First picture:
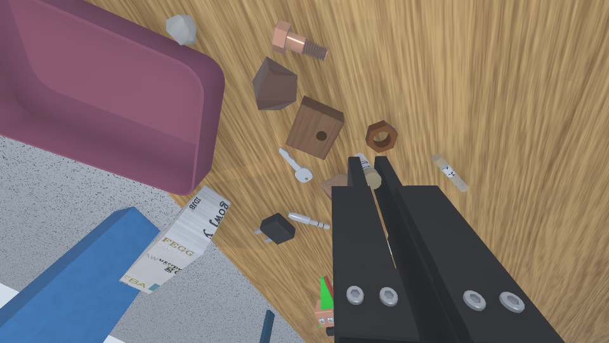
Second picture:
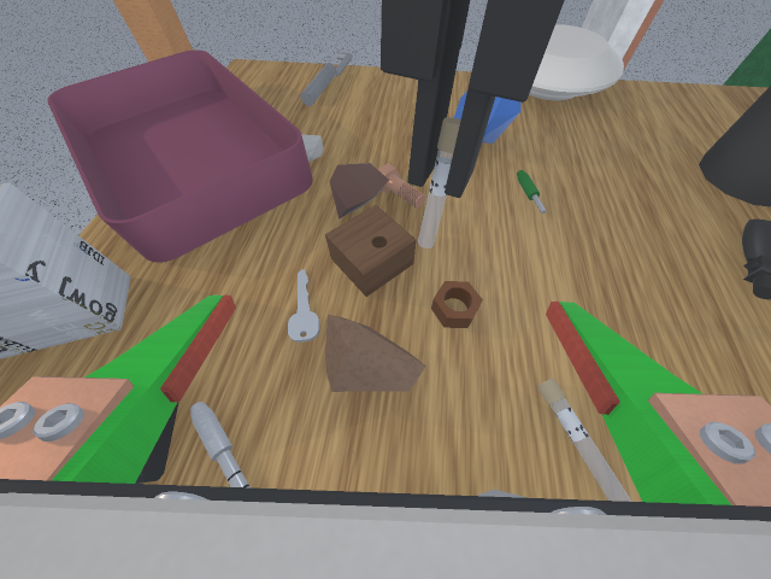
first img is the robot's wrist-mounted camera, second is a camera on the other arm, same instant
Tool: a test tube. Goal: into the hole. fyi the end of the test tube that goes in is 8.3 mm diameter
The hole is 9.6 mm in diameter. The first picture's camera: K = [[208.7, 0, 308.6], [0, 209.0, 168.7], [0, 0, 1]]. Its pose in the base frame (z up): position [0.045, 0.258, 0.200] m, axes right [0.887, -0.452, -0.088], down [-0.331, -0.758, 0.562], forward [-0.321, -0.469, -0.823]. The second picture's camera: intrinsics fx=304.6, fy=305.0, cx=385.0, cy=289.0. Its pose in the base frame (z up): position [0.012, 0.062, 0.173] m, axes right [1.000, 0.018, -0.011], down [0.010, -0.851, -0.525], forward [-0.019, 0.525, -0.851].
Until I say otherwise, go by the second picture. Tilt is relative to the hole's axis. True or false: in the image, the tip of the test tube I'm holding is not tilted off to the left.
False
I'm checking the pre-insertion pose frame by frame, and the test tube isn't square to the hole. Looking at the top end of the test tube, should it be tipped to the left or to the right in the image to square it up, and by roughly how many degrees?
To the left, about 6°
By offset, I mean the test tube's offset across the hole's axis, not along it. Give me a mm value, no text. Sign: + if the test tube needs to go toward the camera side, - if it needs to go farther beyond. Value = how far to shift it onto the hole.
-19.7
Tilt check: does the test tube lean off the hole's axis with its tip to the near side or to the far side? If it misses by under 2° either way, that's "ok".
near side
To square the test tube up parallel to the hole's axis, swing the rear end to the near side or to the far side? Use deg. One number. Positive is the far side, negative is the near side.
-17
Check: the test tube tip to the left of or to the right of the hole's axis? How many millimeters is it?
26.2 mm right
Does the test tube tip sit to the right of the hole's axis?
yes
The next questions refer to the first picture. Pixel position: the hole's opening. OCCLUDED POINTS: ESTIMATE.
[321, 136]
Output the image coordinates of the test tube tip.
[359, 157]
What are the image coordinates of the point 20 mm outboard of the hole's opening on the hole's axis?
[320, 146]
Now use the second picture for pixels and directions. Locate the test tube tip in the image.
[425, 244]
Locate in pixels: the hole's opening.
[379, 241]
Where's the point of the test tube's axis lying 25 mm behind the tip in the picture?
[436, 199]
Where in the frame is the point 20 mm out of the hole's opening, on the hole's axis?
[378, 218]
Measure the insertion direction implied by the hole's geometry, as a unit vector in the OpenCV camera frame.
[0.01, 0.52, 0.85]
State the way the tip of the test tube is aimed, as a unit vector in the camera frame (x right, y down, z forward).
[-0.12, 0.74, 0.66]
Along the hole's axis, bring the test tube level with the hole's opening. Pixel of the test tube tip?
[421, 269]
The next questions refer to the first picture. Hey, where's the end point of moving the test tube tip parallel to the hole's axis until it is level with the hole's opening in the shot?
[356, 144]
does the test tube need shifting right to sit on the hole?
no
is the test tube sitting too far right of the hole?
yes
